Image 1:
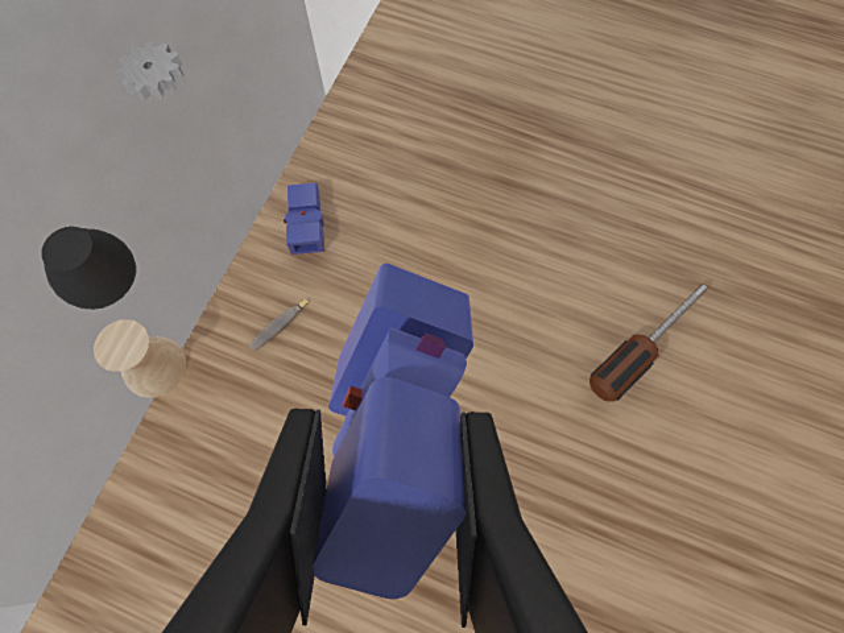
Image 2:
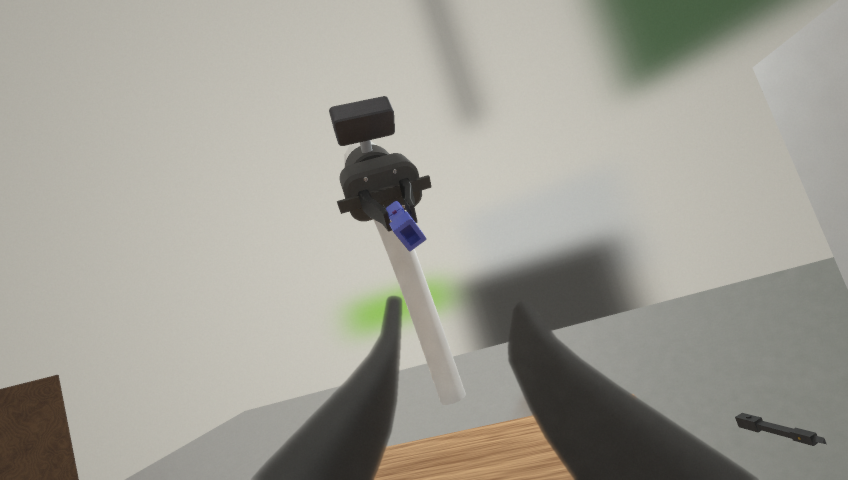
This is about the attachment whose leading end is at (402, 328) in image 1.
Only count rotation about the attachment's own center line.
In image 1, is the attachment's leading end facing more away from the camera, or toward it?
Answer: Away
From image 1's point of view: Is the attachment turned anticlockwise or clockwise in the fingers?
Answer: Clockwise
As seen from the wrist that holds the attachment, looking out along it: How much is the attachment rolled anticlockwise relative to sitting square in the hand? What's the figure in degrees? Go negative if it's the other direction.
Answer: -22
